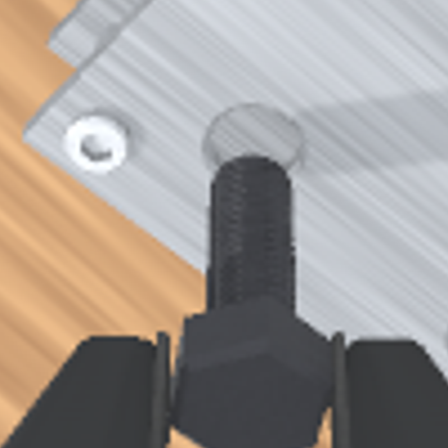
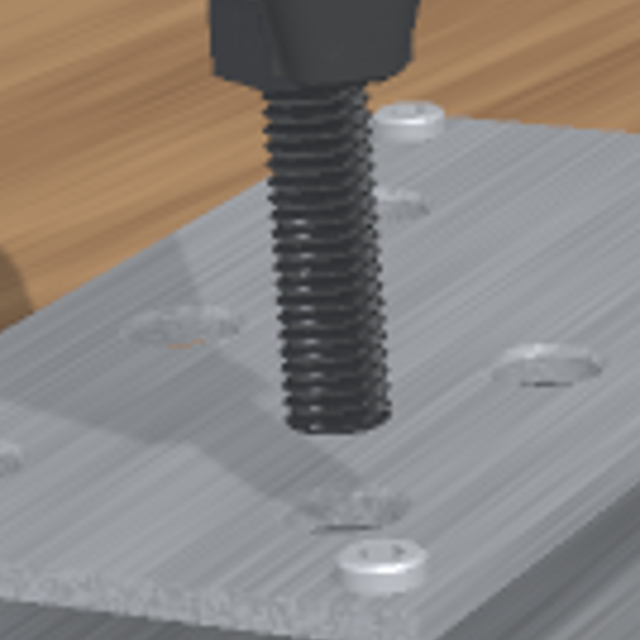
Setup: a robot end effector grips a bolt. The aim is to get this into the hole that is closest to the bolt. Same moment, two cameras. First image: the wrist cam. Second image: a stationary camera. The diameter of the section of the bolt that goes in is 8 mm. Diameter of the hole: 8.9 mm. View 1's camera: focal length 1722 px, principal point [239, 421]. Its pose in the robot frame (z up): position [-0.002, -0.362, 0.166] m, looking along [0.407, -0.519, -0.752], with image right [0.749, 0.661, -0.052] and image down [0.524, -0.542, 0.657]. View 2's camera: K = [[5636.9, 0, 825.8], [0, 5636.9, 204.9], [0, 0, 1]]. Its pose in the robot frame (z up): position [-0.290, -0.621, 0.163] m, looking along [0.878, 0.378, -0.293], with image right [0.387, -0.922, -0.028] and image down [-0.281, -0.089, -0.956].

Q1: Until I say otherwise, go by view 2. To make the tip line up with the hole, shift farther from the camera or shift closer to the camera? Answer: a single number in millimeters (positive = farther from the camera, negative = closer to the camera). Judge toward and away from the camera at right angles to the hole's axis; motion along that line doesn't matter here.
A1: 0.0
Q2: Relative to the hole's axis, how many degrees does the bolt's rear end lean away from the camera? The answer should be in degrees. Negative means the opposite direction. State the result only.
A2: 2.3
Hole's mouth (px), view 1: [254, 149]
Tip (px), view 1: [251, 187]
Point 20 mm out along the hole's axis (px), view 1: [244, 270]
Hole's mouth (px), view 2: [343, 507]
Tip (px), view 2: [338, 420]
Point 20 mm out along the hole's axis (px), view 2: [328, 247]
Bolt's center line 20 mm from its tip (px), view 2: [319, 155]
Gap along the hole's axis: 6.7 mm
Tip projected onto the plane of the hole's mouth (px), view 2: [343, 507]
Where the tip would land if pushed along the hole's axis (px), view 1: [254, 149]
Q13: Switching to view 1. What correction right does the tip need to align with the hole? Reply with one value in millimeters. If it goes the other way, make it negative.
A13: 0.0
